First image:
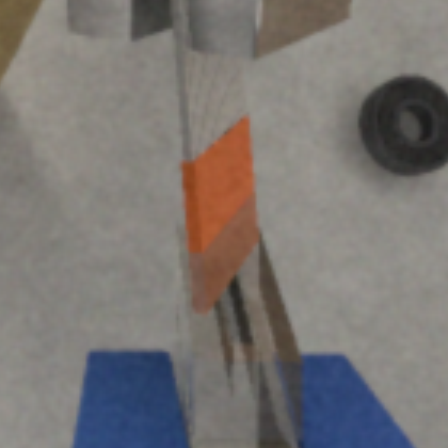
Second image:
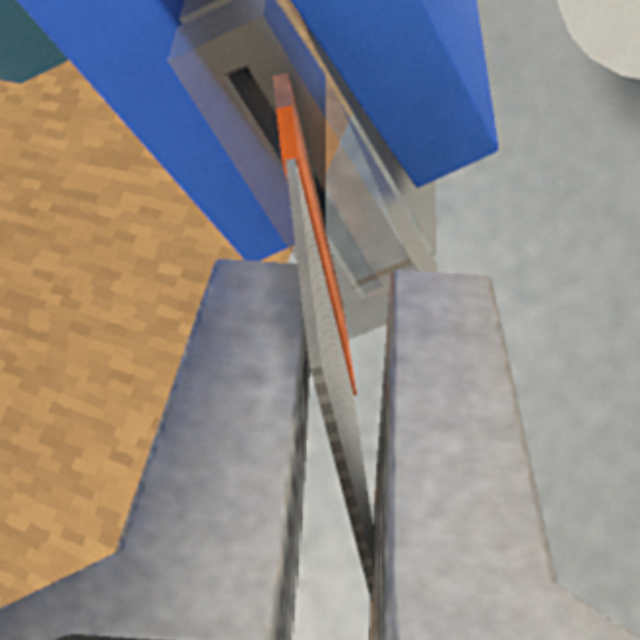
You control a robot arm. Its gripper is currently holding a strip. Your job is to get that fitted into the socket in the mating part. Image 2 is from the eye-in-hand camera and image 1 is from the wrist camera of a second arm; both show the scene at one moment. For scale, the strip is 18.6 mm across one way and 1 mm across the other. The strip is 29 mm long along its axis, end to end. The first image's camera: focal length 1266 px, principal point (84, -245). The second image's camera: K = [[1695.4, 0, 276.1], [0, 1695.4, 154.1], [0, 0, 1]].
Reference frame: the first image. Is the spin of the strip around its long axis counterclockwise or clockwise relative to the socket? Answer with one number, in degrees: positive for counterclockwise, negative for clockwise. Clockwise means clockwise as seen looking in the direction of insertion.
-17
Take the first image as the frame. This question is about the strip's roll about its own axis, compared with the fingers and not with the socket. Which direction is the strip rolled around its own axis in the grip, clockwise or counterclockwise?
counterclockwise
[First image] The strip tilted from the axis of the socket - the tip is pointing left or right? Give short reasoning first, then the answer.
Tip at (229, 273)
10 mm back along its center line: (217, 135)
If it were straight, that would be at (230, 138)
The difference has a component of 13.3 px left
At about 13.42 px/mm, that's 13.3 / 13.42 = 1.0 mm
Its rear end leans asin(1.0 / 10) = 6° that way, so its tip points right
Answer: right
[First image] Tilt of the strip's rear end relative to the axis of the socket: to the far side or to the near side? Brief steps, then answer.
If it were straight, the strip would be seen about 69° from end-on
It's seen about 74° from end-on
Its rear end leans 74 - 69 = 5° to the far side, so its tip points to the near side
Answer: far side
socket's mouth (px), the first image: (230, 285)
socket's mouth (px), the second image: (307, 186)
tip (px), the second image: (309, 193)
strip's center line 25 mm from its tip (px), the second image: (343, 450)
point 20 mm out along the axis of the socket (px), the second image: (288, 368)
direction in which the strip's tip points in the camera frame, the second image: [-0.06, -0.53, 0.84]
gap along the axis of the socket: 0.8 mm
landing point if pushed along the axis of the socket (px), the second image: (309, 186)
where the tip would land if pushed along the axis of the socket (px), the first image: (229, 284)
